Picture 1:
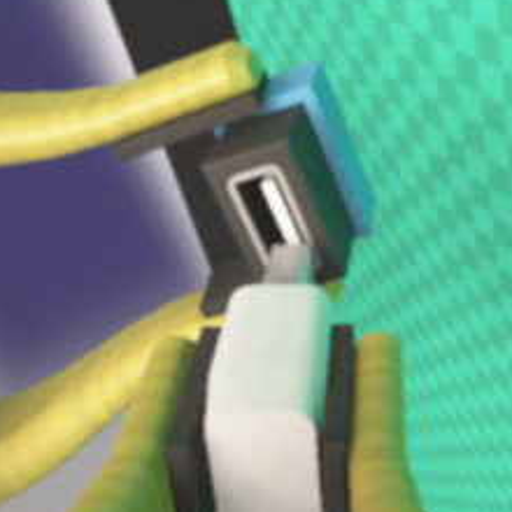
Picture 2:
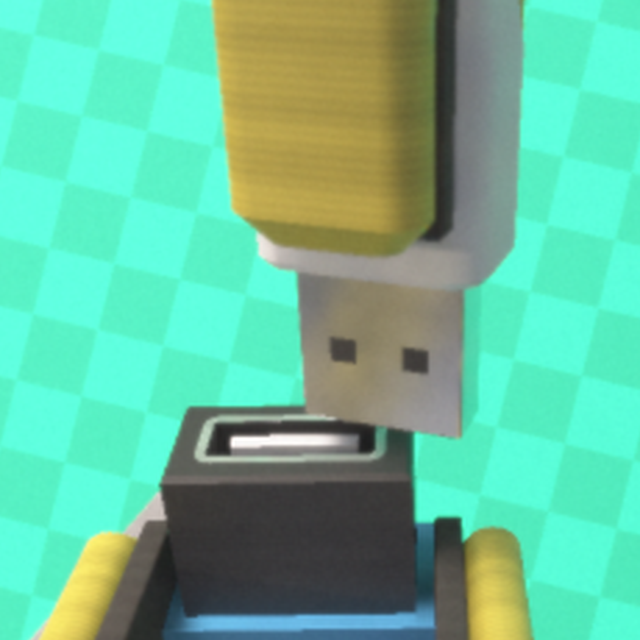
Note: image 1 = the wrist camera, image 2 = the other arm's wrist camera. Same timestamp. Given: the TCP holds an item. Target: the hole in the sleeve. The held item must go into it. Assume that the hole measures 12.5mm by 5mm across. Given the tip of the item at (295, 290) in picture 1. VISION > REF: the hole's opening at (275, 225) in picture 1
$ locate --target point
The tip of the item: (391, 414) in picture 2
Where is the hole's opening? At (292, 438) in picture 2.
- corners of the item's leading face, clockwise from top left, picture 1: (271, 244), (311, 243), (317, 333), (279, 334)
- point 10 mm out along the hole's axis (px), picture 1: (260, 268)
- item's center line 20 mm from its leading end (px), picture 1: (278, 396)
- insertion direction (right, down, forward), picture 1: [0.06, -0.52, 0.85]
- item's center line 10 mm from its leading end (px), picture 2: (389, 284)
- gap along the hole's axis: 2.1 mm
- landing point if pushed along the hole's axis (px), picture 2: (392, 439)
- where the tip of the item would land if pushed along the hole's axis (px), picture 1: (297, 281)
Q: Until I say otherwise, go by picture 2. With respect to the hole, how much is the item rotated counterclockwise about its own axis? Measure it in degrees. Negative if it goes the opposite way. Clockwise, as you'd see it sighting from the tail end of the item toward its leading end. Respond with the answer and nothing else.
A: -19
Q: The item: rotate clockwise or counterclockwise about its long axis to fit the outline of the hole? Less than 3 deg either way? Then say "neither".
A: counterclockwise
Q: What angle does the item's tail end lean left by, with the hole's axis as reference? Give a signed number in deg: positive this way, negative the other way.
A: -1
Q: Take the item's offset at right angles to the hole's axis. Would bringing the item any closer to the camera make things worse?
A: Yes
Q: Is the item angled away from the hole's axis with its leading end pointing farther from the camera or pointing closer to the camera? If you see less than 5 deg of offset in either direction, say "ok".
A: ok
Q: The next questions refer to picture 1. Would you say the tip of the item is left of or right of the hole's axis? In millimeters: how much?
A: 4.3 mm right
